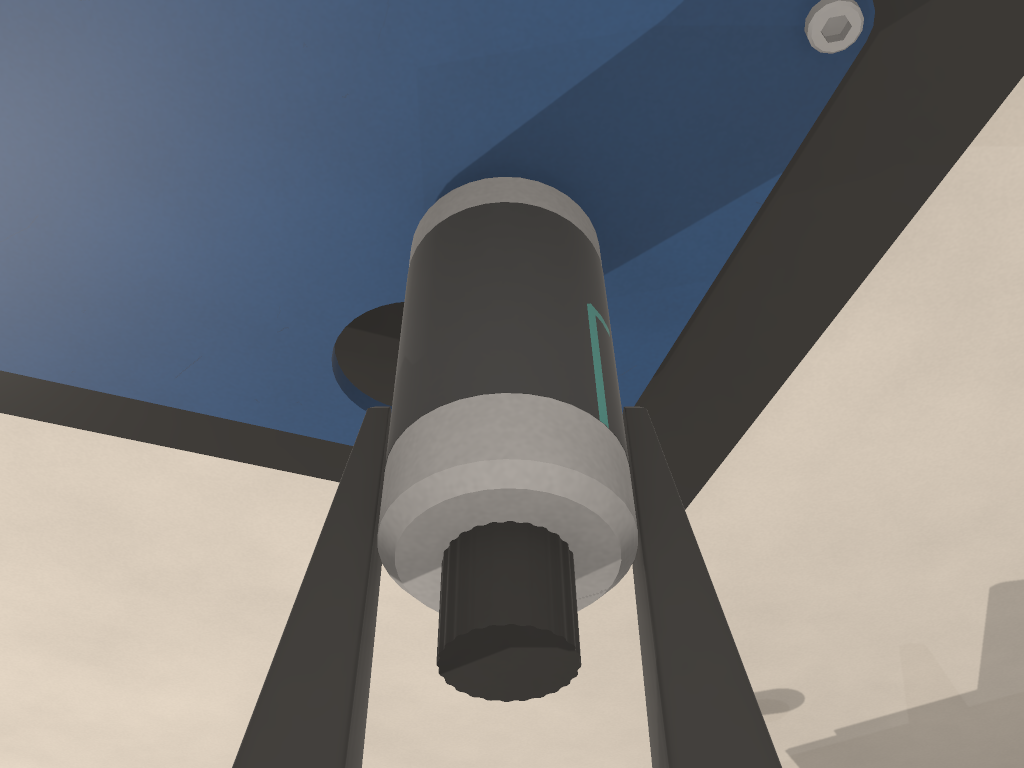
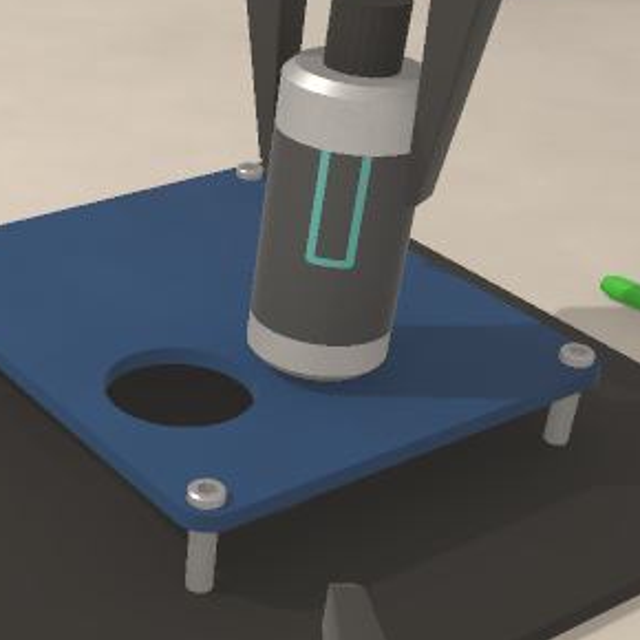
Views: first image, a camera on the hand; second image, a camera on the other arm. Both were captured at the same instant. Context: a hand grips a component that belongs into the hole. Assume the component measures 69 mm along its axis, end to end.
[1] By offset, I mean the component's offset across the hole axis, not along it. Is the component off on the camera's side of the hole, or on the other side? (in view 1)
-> the camera's side

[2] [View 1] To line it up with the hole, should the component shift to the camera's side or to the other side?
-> the other side

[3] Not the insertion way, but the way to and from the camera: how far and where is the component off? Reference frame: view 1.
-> 27.0 mm too close to the camera

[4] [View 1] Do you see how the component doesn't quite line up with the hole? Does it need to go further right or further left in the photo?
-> It needs to go further left.

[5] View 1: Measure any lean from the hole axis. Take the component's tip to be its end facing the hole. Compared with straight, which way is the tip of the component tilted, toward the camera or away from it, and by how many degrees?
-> Away from the camera, 3°

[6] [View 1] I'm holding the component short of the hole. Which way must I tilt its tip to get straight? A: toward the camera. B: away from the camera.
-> A
